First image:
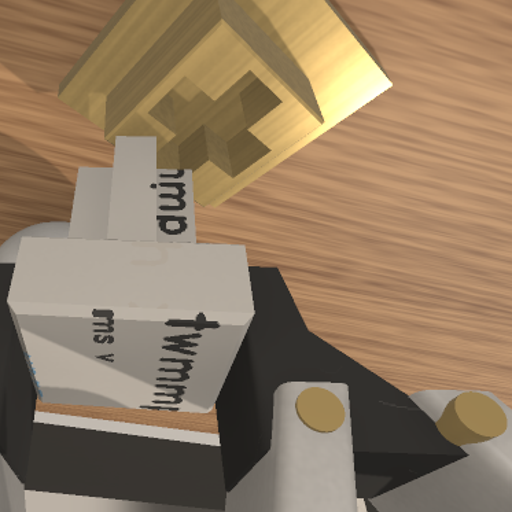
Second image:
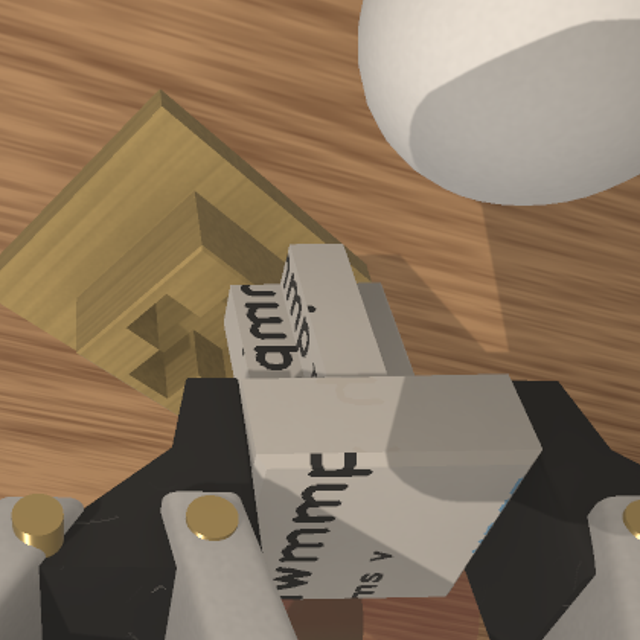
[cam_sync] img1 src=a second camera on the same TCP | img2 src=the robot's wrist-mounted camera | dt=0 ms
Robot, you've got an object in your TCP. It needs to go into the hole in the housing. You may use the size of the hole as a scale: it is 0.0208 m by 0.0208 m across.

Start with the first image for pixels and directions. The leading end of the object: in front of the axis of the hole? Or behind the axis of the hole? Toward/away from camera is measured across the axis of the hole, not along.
behind
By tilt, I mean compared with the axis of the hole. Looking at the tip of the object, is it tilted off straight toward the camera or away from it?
Away
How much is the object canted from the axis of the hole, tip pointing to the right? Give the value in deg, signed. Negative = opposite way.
1.7
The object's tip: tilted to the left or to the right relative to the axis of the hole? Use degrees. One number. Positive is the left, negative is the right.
-1.7
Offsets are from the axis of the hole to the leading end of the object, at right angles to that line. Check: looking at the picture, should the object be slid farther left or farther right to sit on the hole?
Farther right
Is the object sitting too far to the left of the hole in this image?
Yes
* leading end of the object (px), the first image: [134, 183]
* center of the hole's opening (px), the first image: [211, 132]
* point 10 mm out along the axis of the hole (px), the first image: [217, 174]
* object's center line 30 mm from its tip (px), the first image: [127, 326]
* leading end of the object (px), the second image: [300, 303]
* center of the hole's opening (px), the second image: [199, 347]
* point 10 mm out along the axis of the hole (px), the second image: [205, 399]
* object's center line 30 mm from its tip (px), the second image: [350, 486]
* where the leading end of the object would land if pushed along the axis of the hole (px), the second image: [298, 295]
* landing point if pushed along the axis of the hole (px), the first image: [134, 177]
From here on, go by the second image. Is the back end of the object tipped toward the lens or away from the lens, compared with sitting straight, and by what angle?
Away from the lens, 2.0°
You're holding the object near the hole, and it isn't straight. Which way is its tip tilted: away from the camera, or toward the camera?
toward
